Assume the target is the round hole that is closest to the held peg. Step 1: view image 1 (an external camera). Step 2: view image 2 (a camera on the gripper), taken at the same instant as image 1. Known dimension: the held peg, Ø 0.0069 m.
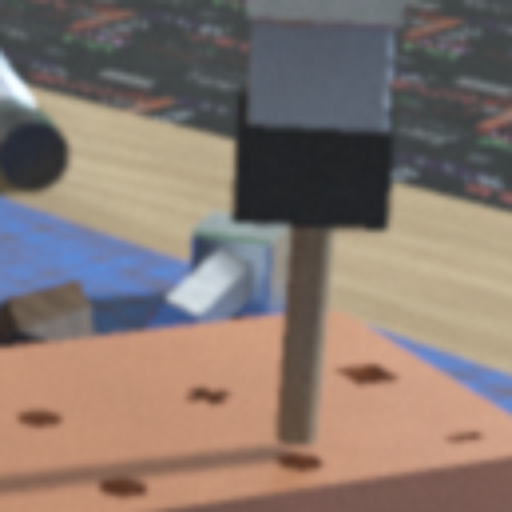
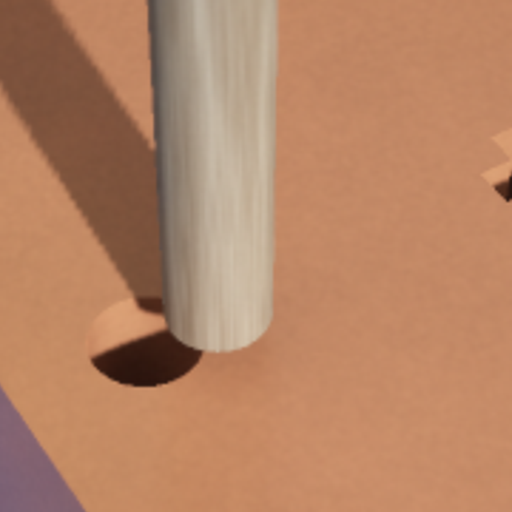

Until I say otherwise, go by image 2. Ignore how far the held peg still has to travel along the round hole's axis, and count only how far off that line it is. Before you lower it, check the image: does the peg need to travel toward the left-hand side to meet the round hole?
Yes
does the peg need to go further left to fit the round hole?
yes
